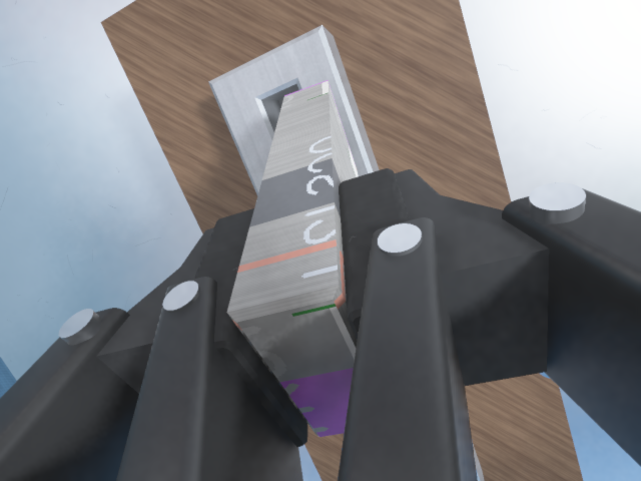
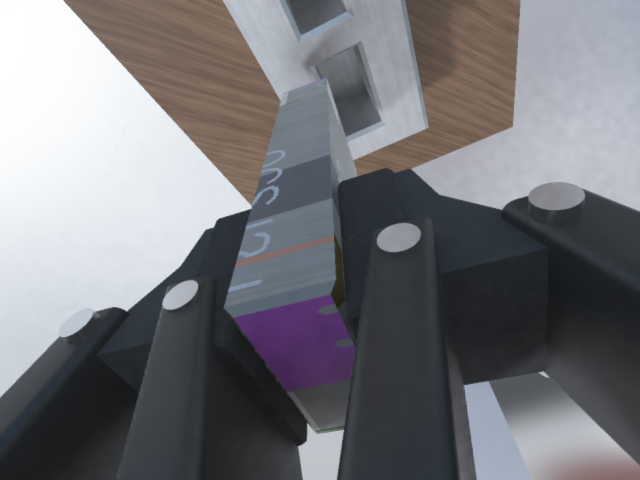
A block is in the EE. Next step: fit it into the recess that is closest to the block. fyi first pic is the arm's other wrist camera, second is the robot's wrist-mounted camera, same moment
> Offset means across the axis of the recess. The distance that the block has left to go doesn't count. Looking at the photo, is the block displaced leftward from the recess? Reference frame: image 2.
Yes
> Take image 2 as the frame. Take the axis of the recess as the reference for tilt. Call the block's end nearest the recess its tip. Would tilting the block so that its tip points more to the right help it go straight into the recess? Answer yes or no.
no
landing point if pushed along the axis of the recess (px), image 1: (330, 131)
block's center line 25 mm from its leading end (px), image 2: (322, 173)
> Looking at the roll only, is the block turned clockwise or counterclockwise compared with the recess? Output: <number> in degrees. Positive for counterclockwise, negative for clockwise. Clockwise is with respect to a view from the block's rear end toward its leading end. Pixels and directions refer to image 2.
-4
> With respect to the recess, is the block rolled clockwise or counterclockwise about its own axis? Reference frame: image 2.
clockwise
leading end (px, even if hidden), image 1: (323, 134)
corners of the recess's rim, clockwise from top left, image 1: (259, 99), (295, 83), (328, 170), (293, 183)
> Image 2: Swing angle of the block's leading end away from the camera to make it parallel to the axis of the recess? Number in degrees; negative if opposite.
-20
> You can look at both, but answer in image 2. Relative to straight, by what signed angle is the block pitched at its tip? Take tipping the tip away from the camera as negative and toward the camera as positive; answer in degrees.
-20°
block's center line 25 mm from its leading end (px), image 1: (323, 176)
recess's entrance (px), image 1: (294, 135)
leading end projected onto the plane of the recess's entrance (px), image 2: (313, 106)
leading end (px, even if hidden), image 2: (321, 132)
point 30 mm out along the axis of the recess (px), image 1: (262, 145)
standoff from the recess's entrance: 12.3 mm
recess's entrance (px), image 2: (351, 98)
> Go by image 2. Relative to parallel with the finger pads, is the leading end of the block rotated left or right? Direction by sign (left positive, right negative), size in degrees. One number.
0
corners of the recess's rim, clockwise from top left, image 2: (315, 68), (358, 47), (382, 123), (346, 139)
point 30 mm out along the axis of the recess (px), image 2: (380, 166)
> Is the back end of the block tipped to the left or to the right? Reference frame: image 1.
right
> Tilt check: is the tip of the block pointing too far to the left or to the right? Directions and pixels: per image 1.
left
